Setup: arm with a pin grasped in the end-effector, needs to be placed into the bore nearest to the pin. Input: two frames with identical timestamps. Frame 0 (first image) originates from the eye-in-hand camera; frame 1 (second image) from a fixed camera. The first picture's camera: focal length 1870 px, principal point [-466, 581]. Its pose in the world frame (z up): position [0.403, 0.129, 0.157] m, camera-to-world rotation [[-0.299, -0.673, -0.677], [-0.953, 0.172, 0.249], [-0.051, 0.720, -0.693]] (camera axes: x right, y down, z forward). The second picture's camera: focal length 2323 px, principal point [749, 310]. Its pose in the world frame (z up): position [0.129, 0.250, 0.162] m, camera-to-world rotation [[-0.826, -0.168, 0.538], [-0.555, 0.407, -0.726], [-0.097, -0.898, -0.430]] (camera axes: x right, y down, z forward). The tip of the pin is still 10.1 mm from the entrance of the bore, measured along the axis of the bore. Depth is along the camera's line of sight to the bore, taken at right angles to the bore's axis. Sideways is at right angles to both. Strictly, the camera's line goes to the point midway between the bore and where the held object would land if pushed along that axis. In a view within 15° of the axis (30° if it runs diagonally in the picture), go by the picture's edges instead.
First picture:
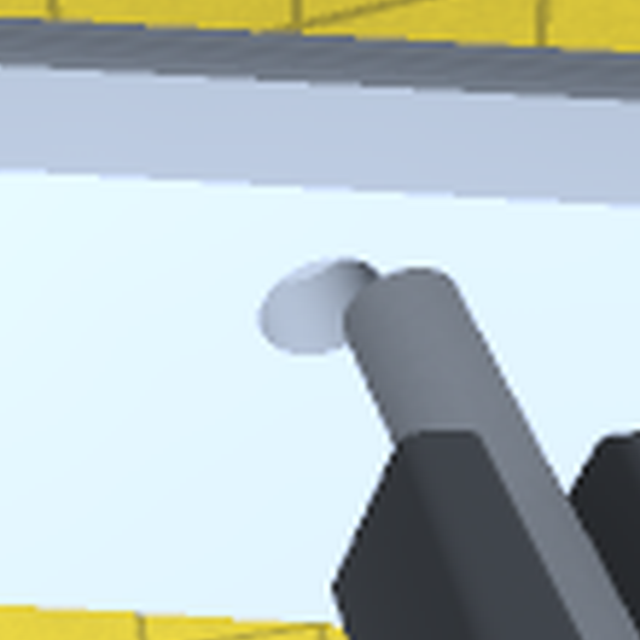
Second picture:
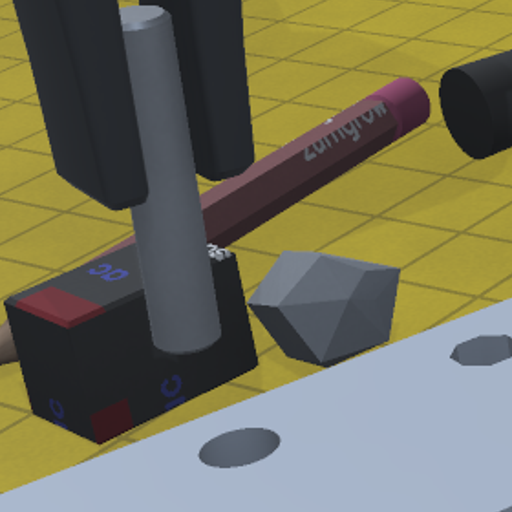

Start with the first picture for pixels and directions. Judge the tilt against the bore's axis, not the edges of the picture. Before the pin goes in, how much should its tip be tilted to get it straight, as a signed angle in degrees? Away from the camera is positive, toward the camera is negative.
+2.5°

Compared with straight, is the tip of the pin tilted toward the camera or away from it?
The tip is tilted 2.5° toward the camera.
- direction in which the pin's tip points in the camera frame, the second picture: [0.05, 0.91, 0.42]
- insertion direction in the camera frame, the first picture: [0.05, -0.72, 0.69]
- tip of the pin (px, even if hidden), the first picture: [397, 306]

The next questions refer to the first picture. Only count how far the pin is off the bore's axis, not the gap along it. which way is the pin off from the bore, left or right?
right

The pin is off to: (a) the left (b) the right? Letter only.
b
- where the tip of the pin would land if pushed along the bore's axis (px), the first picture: [358, 215]

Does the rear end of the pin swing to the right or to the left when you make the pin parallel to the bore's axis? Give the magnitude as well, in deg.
1.5 degrees left
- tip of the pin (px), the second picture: [188, 342]
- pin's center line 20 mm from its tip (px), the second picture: [159, 171]
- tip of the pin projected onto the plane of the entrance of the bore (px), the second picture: [206, 423]
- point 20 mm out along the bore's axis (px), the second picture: [203, 280]
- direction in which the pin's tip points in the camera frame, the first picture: [0.01, -0.74, 0.68]
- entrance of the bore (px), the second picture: [239, 447]
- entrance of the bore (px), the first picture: [322, 307]
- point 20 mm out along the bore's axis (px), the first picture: [396, 497]

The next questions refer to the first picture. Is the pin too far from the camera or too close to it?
Too close to the camera, by 7 mm.

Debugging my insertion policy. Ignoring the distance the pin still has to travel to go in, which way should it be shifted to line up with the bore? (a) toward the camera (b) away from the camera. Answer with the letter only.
b
